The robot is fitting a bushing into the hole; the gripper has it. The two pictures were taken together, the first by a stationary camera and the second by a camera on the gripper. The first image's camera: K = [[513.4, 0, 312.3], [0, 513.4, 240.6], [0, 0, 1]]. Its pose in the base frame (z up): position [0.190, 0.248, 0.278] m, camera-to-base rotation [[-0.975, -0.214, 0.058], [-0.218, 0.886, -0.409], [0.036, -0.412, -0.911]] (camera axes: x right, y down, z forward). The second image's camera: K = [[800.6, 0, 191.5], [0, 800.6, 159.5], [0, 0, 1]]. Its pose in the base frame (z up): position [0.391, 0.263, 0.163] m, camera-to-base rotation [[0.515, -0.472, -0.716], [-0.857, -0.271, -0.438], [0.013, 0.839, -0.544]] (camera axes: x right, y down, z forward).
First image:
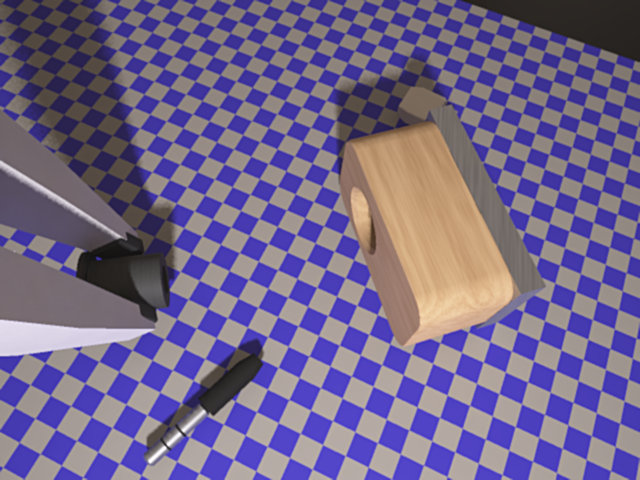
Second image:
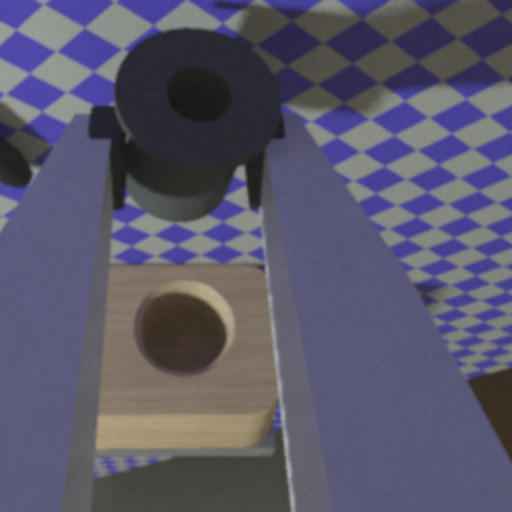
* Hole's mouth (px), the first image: (363, 221)
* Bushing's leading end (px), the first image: (165, 279)
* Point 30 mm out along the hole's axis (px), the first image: (300, 237)
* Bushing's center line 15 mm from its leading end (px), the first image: (128, 284)
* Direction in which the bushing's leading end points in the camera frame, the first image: [0.98, -0.12, 0.14]
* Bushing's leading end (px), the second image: (176, 174)
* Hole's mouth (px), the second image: (184, 326)
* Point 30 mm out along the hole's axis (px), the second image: (185, 288)
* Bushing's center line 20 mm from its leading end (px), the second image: (190, 125)
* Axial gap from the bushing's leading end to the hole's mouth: 91.0 mm
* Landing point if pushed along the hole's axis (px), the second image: (176, 325)
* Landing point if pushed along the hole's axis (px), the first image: (364, 226)
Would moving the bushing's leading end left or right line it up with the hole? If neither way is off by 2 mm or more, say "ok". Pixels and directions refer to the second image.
Right
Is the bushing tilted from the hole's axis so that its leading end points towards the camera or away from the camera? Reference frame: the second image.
Away
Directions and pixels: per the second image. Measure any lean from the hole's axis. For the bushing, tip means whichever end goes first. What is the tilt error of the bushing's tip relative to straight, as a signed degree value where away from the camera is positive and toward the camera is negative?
+2°
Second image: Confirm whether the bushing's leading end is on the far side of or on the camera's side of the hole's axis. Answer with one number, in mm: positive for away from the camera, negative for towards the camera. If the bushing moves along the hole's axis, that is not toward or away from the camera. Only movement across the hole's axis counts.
0.3
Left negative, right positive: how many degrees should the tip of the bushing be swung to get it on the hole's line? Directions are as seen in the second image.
8°
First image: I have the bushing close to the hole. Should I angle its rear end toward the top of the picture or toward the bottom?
Bottom
